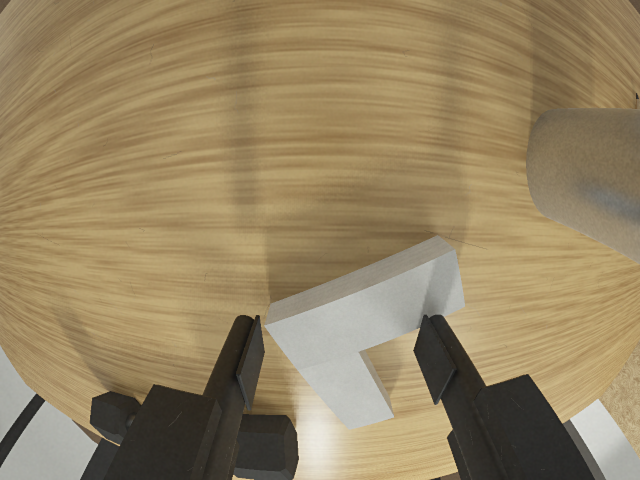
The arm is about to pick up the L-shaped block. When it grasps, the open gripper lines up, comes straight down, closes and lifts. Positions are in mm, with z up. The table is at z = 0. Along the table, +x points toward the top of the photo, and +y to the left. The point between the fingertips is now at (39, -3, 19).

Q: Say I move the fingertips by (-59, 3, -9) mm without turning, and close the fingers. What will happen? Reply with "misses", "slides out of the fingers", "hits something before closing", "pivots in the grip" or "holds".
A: hits something before closing

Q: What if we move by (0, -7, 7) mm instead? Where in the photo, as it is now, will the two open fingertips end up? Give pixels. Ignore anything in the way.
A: (276, 347) and (438, 342)

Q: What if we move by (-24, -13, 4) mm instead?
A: (296, 379) and (433, 372)

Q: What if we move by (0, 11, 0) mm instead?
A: (235, 332) and (392, 335)

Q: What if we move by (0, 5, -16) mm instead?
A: (258, 311) and (397, 312)
